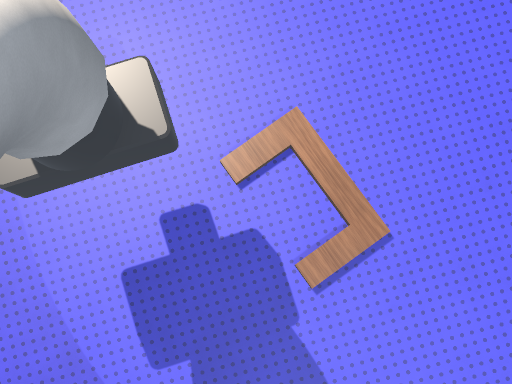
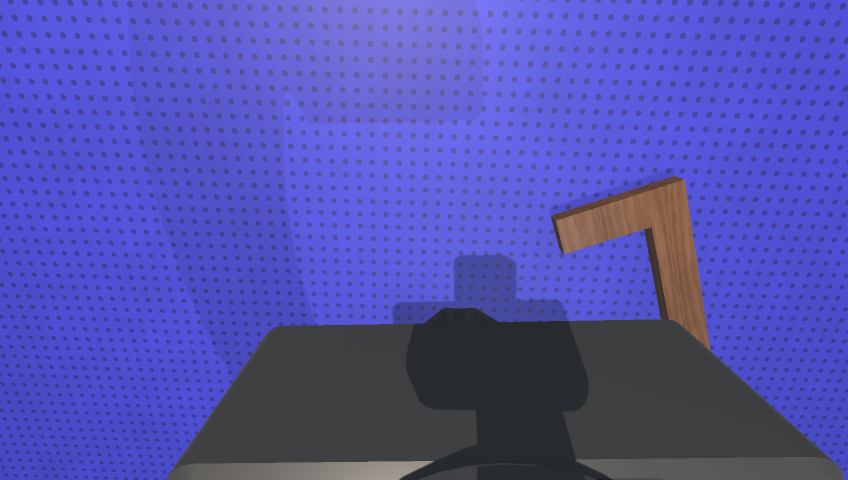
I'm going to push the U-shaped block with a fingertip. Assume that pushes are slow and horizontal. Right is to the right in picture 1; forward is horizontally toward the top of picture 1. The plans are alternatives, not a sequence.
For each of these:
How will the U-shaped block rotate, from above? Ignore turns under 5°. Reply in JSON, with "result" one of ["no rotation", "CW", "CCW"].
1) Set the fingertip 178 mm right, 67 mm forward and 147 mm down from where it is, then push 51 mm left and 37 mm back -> {"result": "CCW"}
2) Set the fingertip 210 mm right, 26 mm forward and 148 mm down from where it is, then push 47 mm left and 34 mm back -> {"result": "no rotation"}
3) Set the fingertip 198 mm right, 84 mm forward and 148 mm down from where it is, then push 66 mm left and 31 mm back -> {"result": "CCW"}
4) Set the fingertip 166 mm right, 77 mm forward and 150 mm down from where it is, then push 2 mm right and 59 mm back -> {"result": "CCW"}
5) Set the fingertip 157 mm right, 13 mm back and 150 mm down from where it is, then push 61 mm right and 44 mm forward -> {"result": "no rotation"}
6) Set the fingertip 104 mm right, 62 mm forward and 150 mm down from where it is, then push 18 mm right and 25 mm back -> {"result": "no rotation"}
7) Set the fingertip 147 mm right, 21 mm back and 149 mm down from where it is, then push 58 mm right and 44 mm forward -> {"result": "no rotation"}
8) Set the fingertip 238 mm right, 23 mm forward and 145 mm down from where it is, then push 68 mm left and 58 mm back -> {"result": "CW"}
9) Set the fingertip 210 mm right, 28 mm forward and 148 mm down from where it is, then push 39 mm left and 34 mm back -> {"result": "no rotation"}
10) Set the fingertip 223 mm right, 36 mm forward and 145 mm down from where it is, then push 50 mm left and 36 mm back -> {"result": "no rotation"}
